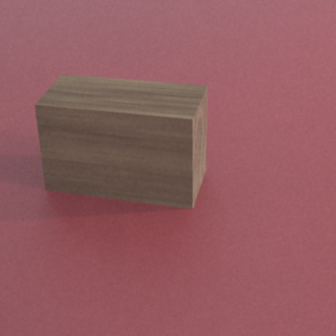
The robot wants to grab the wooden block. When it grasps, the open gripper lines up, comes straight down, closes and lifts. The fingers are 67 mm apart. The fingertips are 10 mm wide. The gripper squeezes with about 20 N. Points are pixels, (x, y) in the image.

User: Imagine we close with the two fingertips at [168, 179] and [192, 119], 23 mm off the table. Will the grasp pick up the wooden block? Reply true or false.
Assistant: true
